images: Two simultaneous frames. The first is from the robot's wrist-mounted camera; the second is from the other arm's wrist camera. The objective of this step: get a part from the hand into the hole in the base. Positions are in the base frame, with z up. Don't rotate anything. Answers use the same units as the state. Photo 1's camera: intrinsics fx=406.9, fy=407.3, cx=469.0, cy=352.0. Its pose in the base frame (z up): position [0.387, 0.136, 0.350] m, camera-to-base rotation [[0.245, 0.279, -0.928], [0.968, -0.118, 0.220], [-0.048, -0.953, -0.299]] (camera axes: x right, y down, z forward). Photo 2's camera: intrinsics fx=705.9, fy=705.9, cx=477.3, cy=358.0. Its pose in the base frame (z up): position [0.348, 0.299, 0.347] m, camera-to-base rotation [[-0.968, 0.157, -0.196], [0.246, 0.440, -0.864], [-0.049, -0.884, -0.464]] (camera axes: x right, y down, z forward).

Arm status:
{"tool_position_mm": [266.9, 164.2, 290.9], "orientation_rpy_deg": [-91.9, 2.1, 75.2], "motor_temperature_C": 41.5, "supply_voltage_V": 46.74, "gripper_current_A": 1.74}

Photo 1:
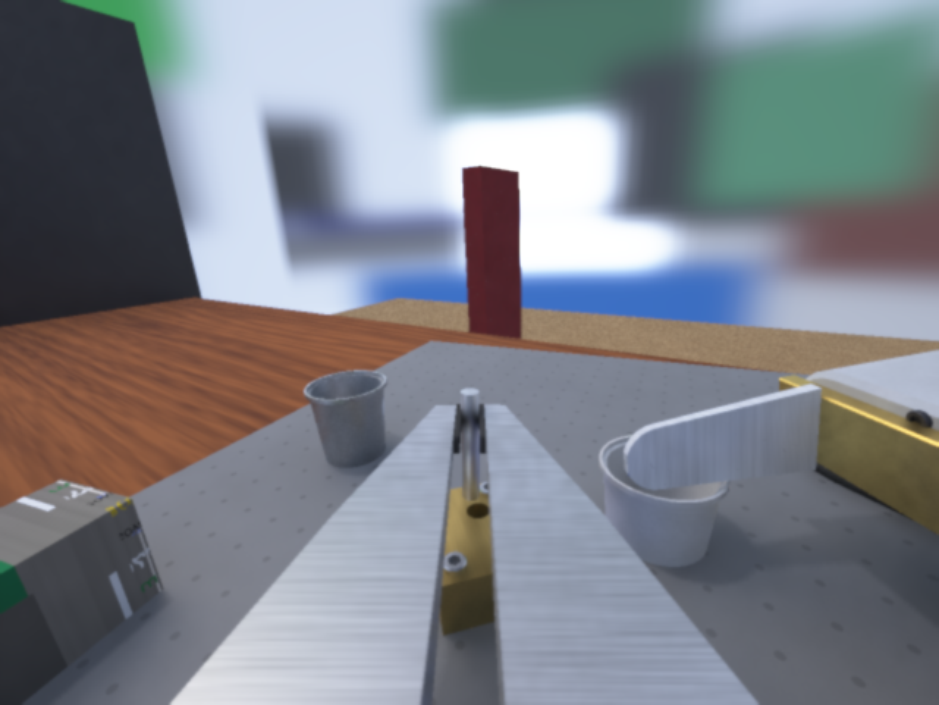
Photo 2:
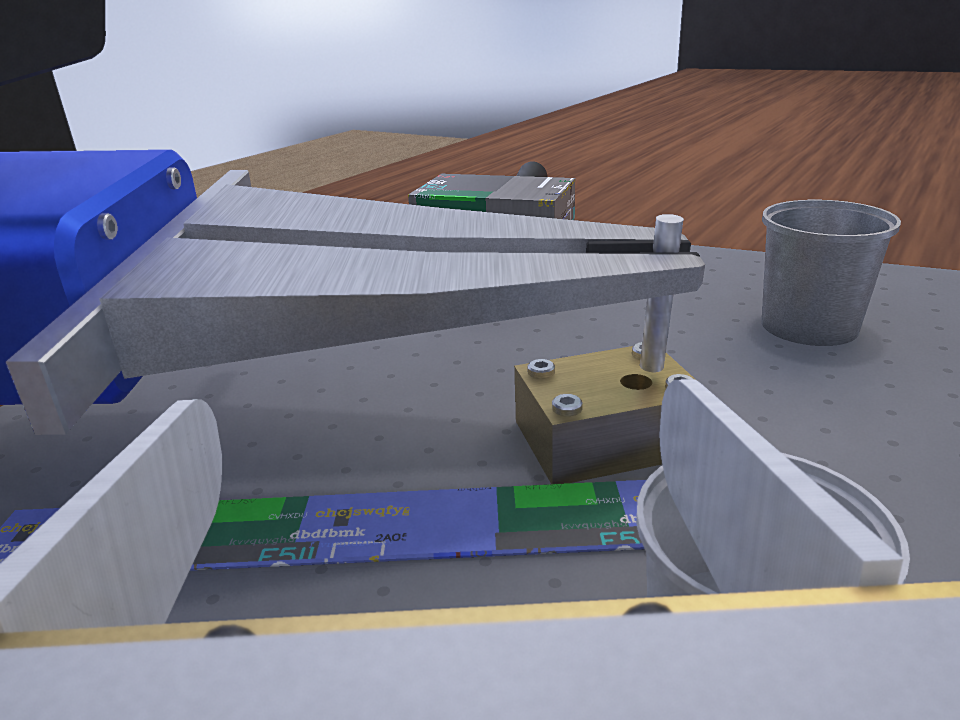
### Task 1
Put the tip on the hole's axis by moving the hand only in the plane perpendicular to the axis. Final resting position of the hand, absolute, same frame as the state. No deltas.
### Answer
[271.4, 165.4, 290.9]

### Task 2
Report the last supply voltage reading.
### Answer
46.74 V
